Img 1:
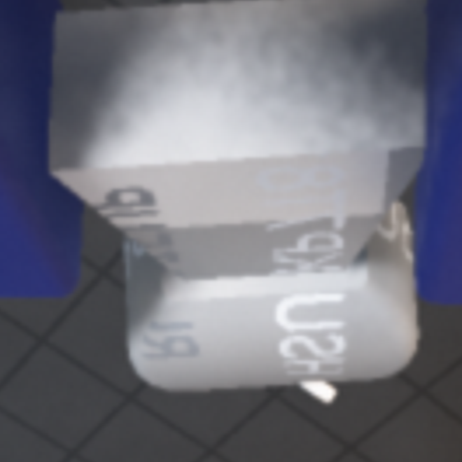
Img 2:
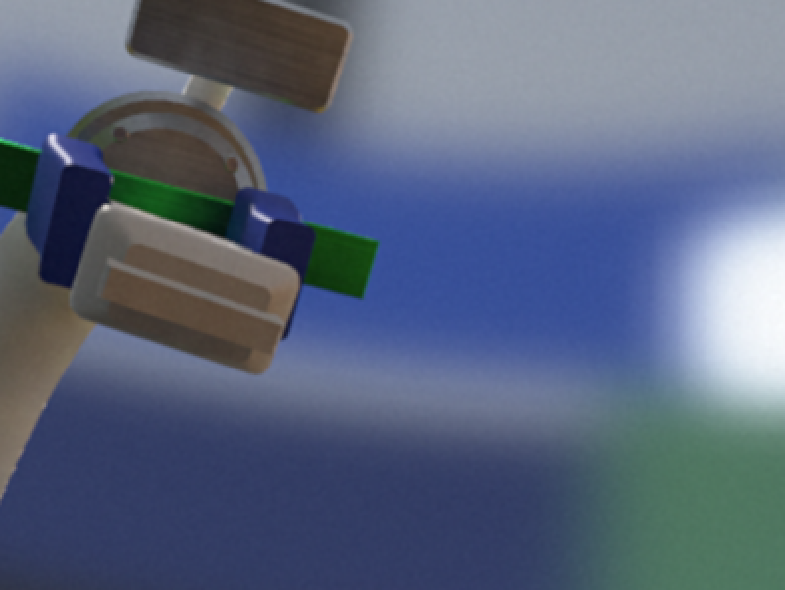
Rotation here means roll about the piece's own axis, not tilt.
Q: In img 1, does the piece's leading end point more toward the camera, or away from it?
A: Away
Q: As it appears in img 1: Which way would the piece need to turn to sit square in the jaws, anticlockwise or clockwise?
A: Clockwise
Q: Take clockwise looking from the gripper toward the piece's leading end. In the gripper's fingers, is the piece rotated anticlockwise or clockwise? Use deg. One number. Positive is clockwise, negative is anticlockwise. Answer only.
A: -5
